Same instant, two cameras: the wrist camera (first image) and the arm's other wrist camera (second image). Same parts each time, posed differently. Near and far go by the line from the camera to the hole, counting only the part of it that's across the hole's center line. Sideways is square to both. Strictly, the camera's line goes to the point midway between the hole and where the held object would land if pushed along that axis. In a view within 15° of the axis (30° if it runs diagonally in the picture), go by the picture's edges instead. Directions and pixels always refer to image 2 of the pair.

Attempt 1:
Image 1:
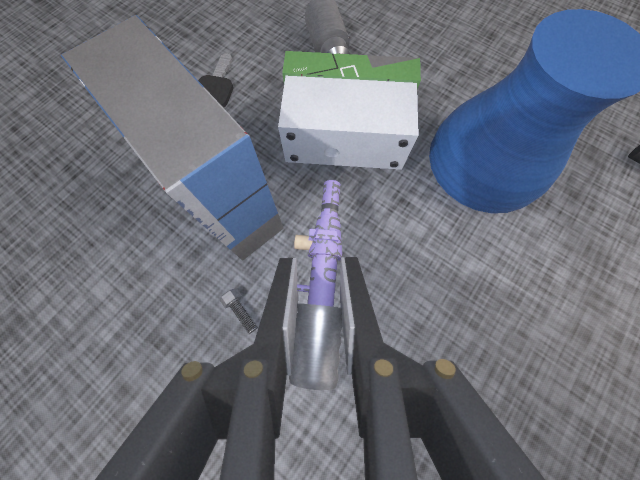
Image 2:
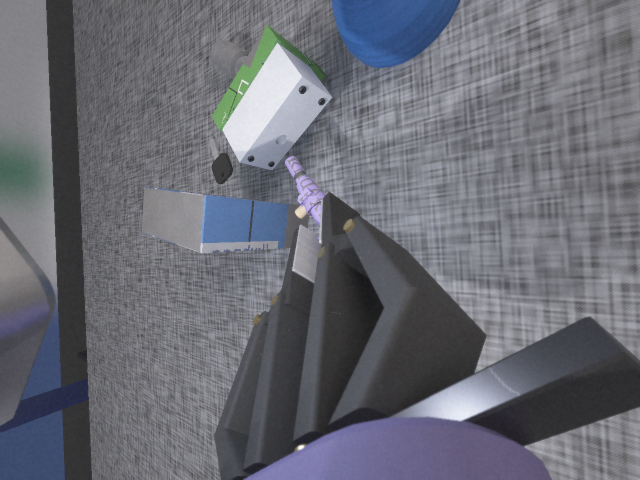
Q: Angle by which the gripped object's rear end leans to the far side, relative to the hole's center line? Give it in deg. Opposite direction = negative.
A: 3.1
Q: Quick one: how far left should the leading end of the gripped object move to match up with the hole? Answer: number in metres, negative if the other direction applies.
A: -0.0021

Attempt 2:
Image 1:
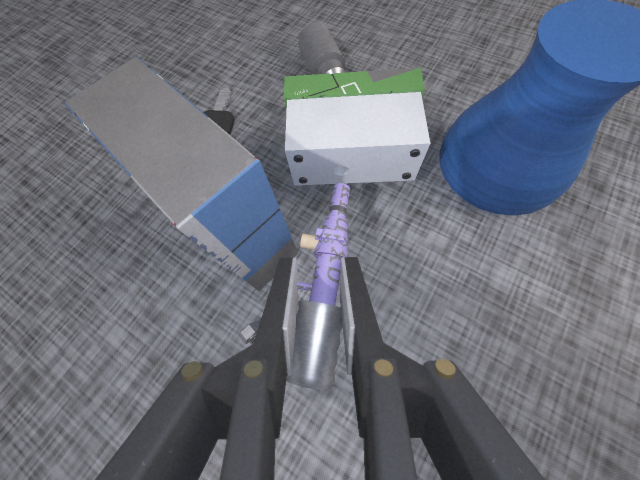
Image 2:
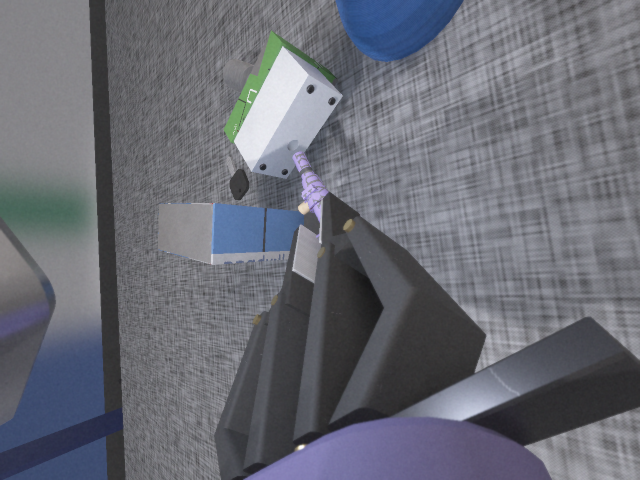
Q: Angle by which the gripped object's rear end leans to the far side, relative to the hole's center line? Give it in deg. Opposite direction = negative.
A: 7.3
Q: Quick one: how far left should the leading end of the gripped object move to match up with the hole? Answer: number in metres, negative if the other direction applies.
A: -0.0012

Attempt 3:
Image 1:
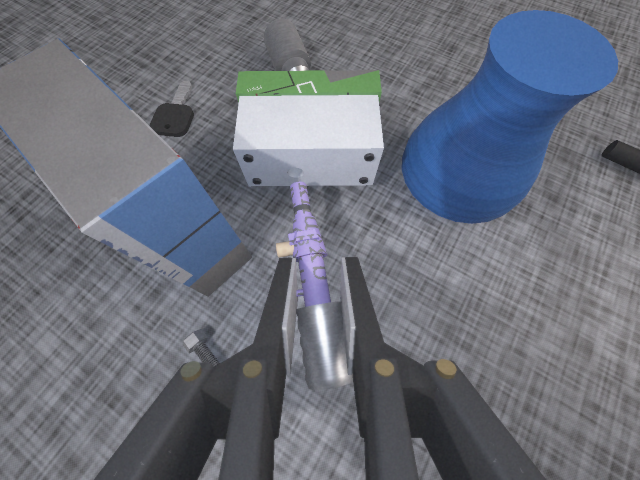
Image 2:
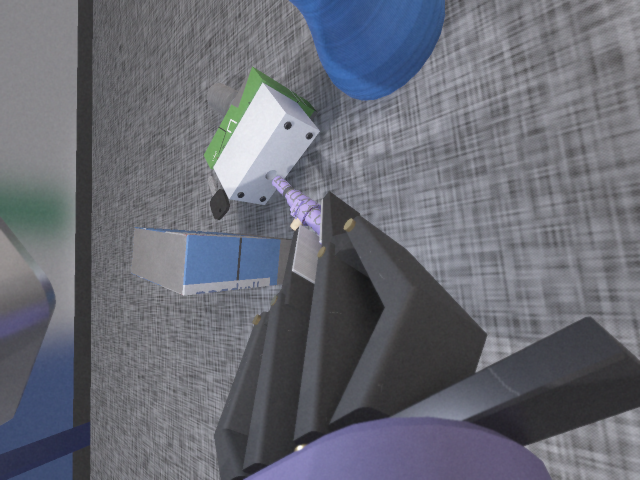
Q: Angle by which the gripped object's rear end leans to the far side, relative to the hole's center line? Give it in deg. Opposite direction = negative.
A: -0.2
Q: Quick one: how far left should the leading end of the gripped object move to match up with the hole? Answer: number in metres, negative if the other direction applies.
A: 0.0011

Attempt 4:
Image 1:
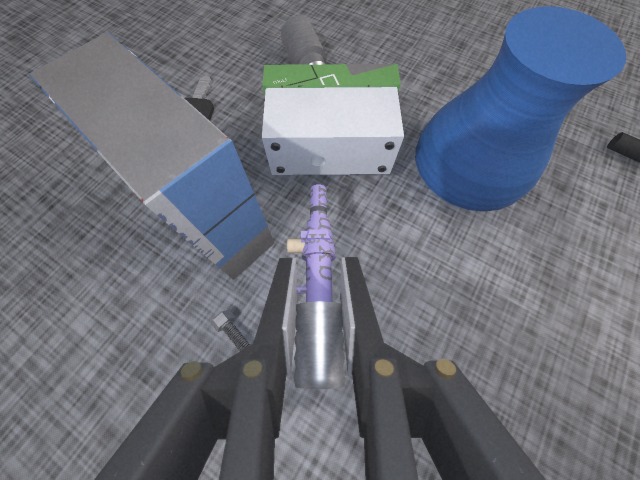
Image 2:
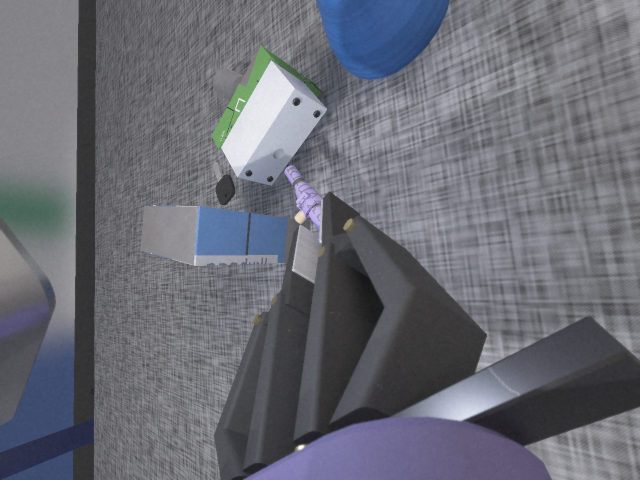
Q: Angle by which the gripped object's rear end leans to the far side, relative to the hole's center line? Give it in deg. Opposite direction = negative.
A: 0.0
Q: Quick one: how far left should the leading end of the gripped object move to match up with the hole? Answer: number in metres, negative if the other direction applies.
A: 0.0000

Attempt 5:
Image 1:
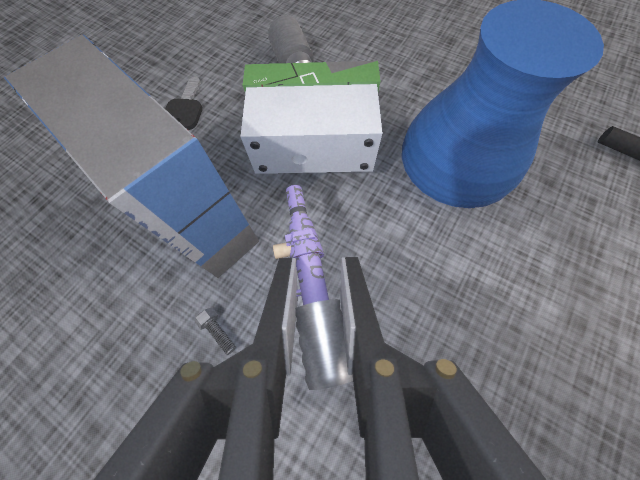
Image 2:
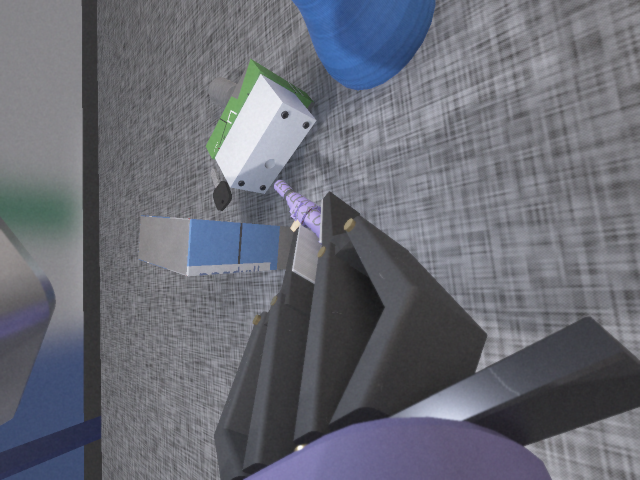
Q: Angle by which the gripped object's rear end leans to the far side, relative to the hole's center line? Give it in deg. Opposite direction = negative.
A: -4.7
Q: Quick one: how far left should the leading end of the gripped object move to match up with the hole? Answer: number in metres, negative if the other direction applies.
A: -0.0026
